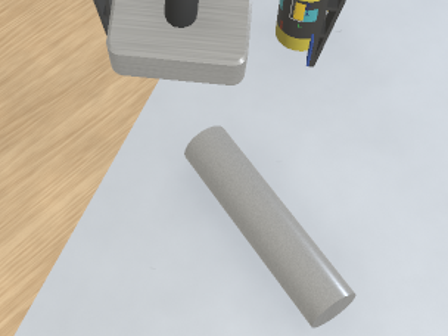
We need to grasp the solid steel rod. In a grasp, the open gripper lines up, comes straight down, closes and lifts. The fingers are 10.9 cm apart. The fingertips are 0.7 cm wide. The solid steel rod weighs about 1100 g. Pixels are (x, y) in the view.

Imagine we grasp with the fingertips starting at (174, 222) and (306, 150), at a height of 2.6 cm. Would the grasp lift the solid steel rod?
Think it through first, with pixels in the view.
Way in: clear.
The fingers overlap it by 0.9 cm from their tips.
They meet a corner or a slope.
That's too steep for friction to hold.
Answer: No.
